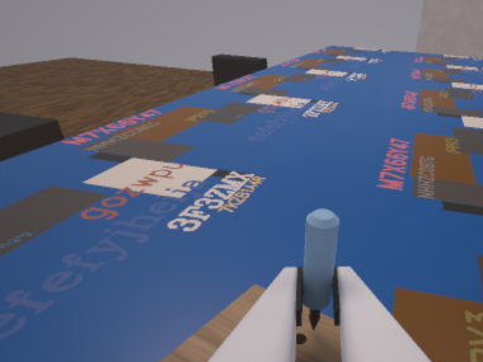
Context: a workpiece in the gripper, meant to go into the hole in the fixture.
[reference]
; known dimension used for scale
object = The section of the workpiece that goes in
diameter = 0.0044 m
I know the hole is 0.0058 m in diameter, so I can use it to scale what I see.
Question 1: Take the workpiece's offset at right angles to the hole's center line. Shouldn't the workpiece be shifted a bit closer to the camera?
Yes
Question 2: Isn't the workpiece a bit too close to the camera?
No
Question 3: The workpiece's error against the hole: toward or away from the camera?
Away
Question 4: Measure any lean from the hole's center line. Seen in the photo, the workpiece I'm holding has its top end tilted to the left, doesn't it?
No
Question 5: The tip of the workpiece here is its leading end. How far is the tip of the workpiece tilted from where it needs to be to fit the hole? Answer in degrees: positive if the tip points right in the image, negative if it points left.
-2°
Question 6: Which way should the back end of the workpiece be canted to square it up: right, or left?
It should be canted left.
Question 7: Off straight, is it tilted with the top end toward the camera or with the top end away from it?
Top toward
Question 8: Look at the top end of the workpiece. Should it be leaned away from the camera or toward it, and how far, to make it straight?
Away from the camera, 2 degrees
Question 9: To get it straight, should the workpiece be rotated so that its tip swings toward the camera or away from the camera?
Toward the camera
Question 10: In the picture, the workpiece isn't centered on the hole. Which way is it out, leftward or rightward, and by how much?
Rightward, 5.5 mm
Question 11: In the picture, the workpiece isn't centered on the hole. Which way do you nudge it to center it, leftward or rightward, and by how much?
Leftward, 5.5 mm
